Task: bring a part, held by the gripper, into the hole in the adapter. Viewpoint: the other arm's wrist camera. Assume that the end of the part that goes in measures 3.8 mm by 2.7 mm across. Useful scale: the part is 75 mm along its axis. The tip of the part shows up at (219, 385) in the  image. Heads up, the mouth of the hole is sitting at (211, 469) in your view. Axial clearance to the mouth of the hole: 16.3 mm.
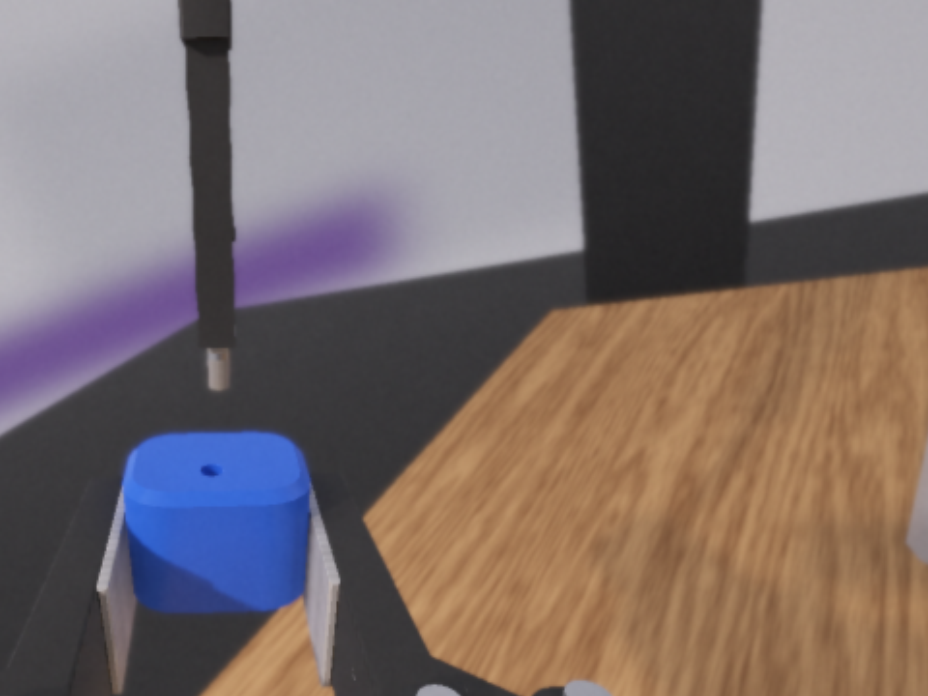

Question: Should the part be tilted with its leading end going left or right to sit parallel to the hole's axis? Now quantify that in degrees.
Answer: 1° left

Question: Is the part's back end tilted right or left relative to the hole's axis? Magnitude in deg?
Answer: 1° left

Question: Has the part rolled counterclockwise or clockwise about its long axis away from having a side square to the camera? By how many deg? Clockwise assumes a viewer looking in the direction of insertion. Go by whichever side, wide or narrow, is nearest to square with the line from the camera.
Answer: Can't tell exactly from this view: somewhere between 30° clockwise and 2° counterclockwise. A closer look or another angle would help.

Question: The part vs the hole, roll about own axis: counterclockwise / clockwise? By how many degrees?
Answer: Hard to tell from this view: somewhere between 6° clockwise and 26° counterclockwise. I'd look again from closer, or from another side.

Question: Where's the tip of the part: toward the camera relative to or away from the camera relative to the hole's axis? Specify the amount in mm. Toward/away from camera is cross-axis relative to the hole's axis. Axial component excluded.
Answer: 8.7 mm toward

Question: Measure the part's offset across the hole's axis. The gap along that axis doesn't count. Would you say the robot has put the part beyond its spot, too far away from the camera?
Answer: No

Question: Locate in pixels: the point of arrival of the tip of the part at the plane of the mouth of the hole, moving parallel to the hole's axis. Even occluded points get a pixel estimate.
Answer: (221, 494)

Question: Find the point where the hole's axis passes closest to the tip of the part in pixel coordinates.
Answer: (208, 367)
